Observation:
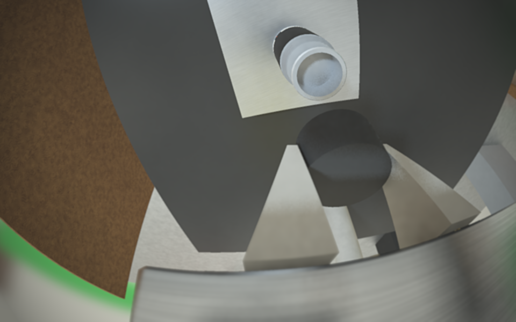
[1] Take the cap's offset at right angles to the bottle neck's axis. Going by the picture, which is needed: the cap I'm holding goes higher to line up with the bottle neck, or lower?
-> higher

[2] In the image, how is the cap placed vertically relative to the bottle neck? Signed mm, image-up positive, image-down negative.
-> -22.3 mm

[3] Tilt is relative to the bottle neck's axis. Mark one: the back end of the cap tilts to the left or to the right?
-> left

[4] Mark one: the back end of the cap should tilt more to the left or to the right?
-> right
